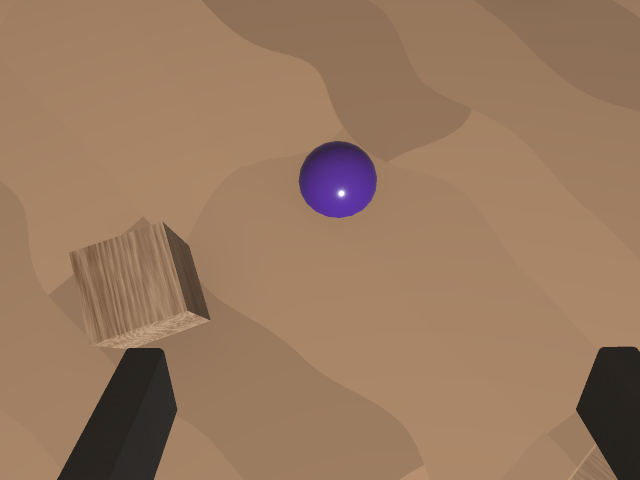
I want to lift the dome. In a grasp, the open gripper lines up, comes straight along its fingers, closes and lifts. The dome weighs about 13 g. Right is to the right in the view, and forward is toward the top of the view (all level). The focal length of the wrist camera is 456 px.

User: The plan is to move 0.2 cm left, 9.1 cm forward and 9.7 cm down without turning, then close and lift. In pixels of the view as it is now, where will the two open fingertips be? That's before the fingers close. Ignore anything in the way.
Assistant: (246, 183) and (443, 182)

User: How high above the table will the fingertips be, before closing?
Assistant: 2.6 cm

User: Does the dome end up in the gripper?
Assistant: No.

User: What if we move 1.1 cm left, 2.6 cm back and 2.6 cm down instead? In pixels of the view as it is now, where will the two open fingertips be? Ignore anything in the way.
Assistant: (152, 477) and (506, 477)

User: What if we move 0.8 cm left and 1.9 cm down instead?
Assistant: (164, 378) and (517, 377)
